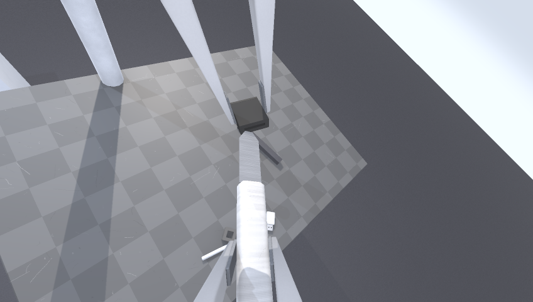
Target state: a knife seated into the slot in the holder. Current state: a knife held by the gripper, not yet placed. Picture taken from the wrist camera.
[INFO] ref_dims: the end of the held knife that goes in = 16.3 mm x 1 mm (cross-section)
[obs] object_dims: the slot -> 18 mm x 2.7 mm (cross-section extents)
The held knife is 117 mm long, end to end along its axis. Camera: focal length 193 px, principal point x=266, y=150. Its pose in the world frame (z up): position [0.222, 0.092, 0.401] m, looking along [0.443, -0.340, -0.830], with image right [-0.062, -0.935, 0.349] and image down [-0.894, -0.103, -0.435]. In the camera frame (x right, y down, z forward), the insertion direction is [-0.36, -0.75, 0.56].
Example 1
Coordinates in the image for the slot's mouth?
x=254, y=126

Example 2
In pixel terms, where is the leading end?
x=248, y=131

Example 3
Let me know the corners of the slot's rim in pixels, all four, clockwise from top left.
x=244, y=128, x=264, y=122, x=264, y=125, x=244, y=130

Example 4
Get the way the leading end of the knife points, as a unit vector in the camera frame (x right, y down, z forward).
[-0.08, -0.84, 0.54]

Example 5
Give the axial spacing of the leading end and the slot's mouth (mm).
2.8 mm

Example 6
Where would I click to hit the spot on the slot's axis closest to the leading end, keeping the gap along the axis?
x=255, y=129

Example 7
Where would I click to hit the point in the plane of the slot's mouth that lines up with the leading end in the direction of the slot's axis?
x=247, y=129

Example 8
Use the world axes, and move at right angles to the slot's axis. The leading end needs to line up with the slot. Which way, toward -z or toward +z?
+z

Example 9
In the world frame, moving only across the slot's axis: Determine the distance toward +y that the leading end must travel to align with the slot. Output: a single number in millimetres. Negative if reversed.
-5.4

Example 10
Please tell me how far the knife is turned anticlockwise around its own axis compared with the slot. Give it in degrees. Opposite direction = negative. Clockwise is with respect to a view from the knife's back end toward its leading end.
-25

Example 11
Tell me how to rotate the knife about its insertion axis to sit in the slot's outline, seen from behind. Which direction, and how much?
Counterclockwise, 25 degrees

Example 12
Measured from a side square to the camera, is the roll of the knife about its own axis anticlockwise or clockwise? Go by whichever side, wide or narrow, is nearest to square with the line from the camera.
clockwise

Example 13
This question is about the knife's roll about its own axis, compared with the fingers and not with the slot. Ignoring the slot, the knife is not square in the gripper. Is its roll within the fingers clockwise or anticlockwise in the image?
Clockwise

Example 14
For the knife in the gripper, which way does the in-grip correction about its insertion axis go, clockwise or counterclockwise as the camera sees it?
counterclockwise

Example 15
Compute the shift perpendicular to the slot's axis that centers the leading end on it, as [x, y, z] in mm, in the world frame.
[2.0, -5.4, 2.7]

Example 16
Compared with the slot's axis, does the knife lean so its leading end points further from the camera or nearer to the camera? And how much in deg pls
0 degrees

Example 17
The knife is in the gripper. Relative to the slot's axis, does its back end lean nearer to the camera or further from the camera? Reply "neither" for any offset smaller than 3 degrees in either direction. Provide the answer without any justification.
neither

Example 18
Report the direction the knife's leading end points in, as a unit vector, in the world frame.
[0.99, -0.02, -0.11]

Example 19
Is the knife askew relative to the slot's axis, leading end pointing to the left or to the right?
right

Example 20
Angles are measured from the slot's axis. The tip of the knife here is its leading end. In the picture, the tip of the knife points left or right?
right

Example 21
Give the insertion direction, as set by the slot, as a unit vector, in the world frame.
[0.94, 0.22, -0.26]

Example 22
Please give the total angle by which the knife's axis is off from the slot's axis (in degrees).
17 degrees
